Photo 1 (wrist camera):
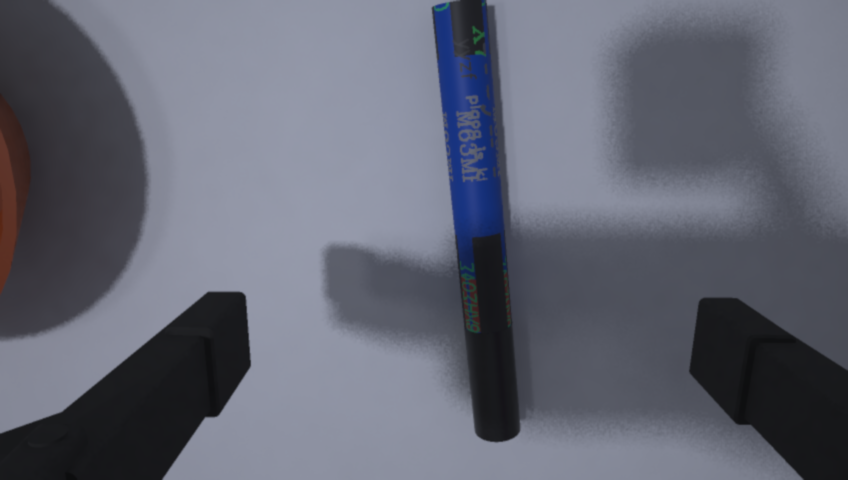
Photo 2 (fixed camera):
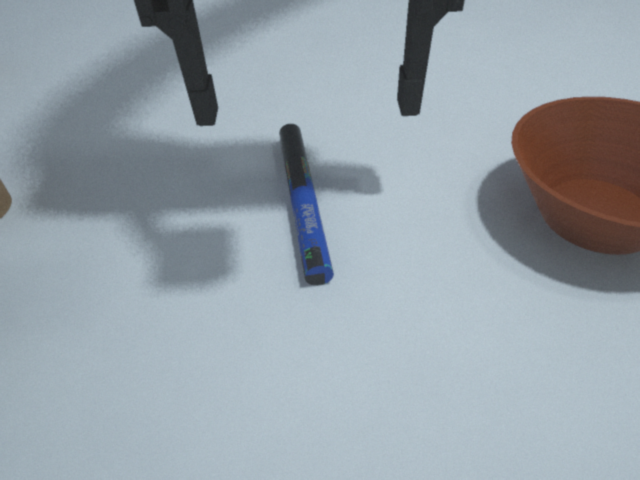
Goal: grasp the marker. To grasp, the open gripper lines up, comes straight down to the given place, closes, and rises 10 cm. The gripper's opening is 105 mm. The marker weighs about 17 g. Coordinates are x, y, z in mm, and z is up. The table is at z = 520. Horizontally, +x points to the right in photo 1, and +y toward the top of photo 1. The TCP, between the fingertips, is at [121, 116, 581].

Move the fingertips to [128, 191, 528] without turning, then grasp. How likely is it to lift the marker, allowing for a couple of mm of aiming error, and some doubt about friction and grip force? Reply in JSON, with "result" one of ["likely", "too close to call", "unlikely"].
{"result": "too close to call"}
